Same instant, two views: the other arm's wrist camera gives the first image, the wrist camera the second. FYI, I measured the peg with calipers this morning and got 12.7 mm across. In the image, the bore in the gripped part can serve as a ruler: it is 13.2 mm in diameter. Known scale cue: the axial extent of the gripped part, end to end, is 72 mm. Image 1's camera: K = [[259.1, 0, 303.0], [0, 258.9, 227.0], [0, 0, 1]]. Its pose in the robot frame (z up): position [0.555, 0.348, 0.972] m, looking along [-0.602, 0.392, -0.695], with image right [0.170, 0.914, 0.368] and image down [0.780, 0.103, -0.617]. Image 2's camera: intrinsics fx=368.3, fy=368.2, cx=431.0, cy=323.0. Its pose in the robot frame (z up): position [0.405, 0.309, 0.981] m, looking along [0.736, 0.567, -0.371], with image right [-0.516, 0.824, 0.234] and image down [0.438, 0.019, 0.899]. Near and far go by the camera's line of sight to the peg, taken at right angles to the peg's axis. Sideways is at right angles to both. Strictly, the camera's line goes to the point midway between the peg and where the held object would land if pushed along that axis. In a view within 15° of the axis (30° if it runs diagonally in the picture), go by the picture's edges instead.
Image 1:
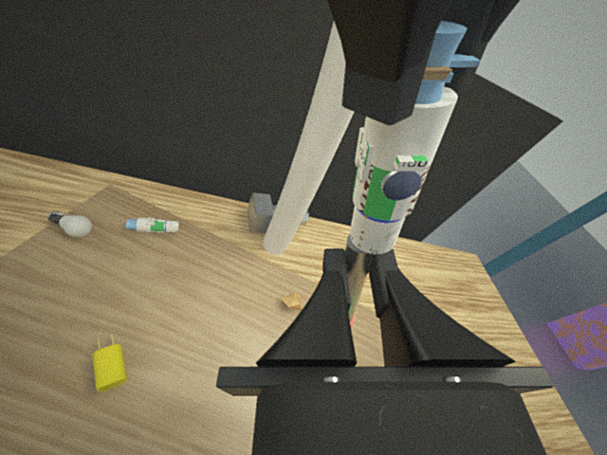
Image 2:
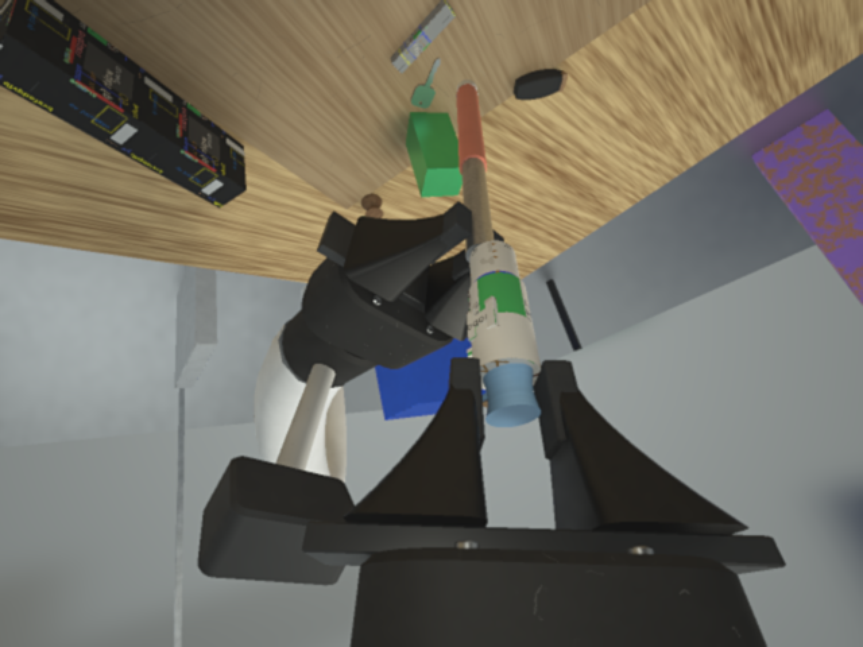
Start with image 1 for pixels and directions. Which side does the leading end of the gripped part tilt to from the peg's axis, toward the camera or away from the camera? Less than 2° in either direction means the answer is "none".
none
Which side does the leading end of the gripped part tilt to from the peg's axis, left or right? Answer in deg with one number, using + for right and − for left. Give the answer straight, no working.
0.4
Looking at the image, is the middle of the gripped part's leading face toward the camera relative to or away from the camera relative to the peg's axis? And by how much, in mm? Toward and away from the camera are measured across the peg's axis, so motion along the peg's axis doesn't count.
away, 3.9 mm
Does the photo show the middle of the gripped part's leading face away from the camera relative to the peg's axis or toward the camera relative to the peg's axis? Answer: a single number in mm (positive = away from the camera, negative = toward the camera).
3.9
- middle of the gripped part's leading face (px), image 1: (372, 236)
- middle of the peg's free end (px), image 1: (361, 241)
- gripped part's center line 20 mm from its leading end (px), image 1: (382, 201)
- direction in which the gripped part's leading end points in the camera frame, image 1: [0.00, 0.70, 0.72]
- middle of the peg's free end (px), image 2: (480, 255)
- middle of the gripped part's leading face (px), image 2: (492, 258)
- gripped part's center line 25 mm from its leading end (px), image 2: (497, 301)
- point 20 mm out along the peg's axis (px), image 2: (483, 289)
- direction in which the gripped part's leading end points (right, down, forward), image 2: [0.02, -0.78, 0.63]
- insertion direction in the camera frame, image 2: [0.02, -0.79, 0.62]
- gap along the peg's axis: 0.3 mm
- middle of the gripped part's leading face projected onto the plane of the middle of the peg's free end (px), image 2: (492, 257)
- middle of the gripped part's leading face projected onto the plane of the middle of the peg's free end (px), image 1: (372, 237)
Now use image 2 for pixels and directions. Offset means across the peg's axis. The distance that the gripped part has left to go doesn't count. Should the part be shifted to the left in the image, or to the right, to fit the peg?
It should be shifted to the left.
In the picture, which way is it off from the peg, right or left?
right
